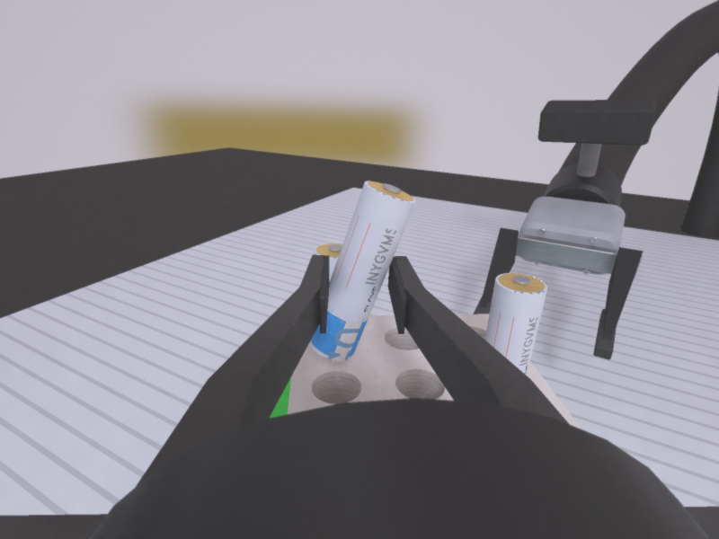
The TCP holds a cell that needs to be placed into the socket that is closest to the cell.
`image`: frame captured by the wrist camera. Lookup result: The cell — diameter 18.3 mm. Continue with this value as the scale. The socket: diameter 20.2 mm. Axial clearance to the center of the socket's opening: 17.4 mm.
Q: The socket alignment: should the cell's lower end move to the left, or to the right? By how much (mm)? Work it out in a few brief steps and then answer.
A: Bottom at x=331, y=346, socket at x=336, y=386
Gap along the axis ≈ 17.4 mm
Pushed straight in, it lands at x=331, y=382
Its miss has a component of 5.3 px to the left
Scale that way ≈ 2.47 px/mm
Offset = 5.3 / 2.47 = 2.1 mm
=> 2.1 mm right

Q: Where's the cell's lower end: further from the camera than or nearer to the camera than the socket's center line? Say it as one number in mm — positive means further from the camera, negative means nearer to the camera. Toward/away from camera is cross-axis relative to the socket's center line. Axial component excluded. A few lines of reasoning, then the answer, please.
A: Bottom at x=331, y=346, socket at x=336, y=386
Gap along the axis ≈ 17.4 mm
Pushed straight in, it lands at x=331, y=382
Its miss has a component of 4.0 px further from the camera
Scale that way ≈ 1.62 px/mm
Offset = 4.0 / 1.62 = 2.5 mm
=> 2.5
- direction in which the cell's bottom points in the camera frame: [-0.33, 0.87, 0.36]
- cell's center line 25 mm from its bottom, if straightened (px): x=331, y=289
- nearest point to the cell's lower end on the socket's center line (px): x=337, y=350
